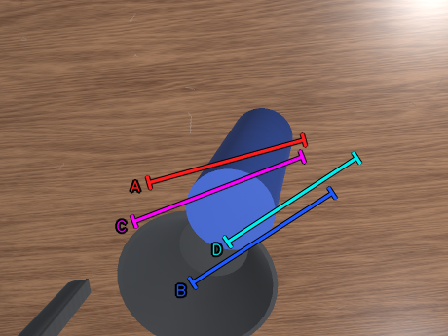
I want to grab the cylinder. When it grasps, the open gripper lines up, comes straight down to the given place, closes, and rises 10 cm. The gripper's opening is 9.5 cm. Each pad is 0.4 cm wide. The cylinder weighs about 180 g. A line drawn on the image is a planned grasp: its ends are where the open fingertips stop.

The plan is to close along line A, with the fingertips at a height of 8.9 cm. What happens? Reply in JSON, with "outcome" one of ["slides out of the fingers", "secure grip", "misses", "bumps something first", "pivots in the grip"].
{"outcome": "slides out of the fingers"}
